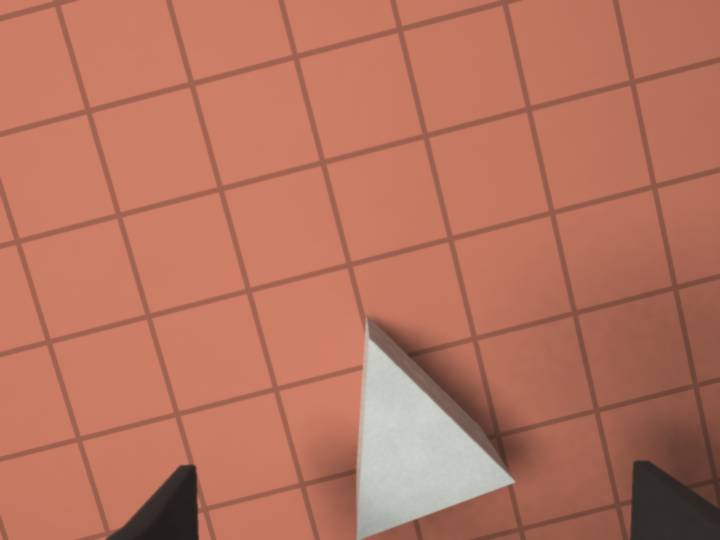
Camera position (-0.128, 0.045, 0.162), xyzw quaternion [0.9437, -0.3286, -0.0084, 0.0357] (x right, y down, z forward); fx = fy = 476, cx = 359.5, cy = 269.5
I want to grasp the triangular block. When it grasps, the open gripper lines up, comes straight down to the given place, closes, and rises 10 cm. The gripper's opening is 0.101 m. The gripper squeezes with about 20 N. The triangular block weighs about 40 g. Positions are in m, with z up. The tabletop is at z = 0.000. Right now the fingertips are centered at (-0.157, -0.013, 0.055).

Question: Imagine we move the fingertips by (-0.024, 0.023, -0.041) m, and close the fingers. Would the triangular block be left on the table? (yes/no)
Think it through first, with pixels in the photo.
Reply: Open fingertips: (136, 425) and (454, 423)
Their height above the table: 0.014 m
Way in: a finger hits the triangular block at (474, 493).
Answer: yes
